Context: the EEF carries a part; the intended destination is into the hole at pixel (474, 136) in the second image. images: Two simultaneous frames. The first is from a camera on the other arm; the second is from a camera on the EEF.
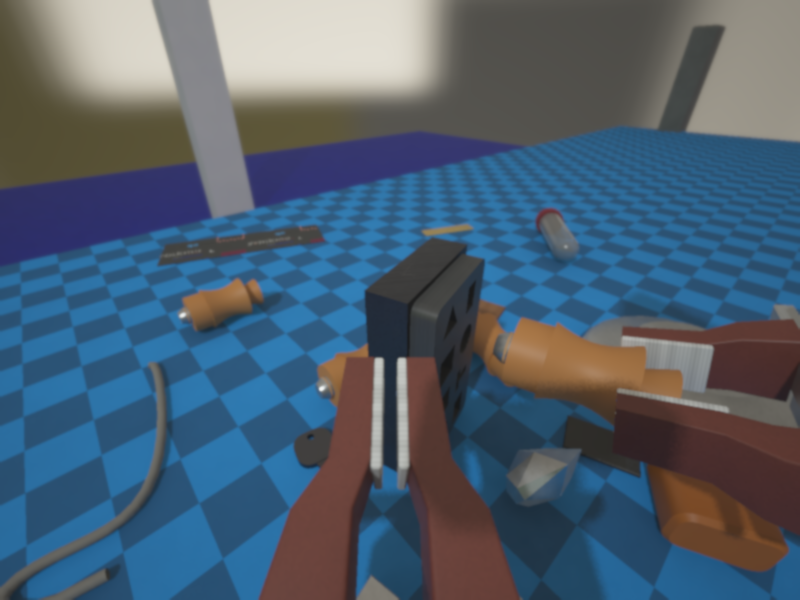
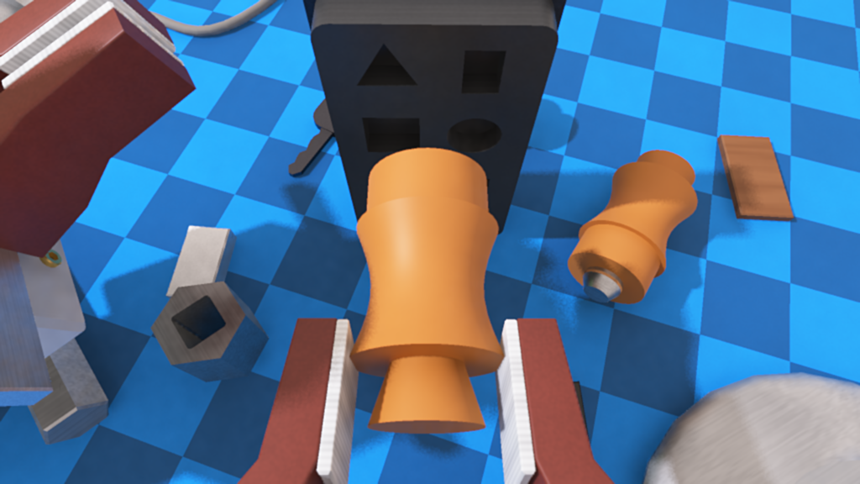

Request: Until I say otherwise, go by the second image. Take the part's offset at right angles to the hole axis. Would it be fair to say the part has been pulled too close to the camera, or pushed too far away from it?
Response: pulled
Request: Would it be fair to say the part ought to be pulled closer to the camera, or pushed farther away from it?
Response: pushed
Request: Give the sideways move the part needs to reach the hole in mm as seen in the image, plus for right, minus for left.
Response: +12 mm
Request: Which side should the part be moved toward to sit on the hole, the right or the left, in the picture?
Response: right
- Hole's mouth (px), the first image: (465, 338)
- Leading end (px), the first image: (496, 344)
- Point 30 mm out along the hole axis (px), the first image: (527, 359)
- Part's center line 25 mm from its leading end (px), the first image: (557, 364)
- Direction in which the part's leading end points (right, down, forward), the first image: [-0.86, -0.26, 0.43]
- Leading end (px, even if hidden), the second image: (427, 159)
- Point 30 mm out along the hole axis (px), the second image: (478, 228)
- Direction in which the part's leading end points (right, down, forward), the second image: [0.00, -0.89, 0.45]
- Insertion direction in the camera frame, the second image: [0.00, -0.89, 0.45]
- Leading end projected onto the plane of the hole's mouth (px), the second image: (428, 104)
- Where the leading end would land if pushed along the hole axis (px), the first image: (458, 331)
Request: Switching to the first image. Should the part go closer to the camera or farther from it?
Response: Farther
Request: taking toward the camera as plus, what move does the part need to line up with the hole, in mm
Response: -19 mm
